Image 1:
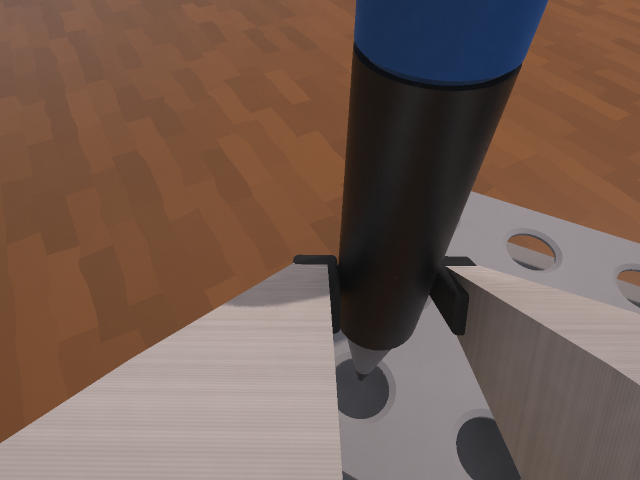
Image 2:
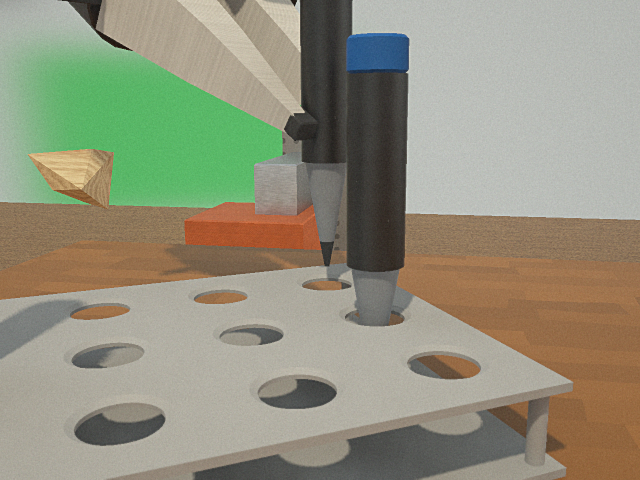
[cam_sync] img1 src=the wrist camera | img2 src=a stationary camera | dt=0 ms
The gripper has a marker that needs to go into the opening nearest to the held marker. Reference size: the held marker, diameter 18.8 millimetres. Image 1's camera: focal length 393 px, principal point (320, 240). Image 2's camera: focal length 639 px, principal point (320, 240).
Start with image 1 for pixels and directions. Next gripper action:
It's lined up and straight, so guide it straight in.
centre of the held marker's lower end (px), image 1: (360, 377)
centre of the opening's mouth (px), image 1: (359, 385)
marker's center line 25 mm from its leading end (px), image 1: (369, 342)
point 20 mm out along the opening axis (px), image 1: (364, 360)
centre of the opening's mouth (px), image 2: (326, 281)
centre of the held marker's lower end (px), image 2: (327, 266)
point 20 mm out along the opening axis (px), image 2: (326, 231)
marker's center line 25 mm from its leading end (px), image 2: (326, 202)
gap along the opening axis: 6.4 mm
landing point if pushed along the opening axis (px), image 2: (327, 281)
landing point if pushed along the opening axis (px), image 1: (359, 385)
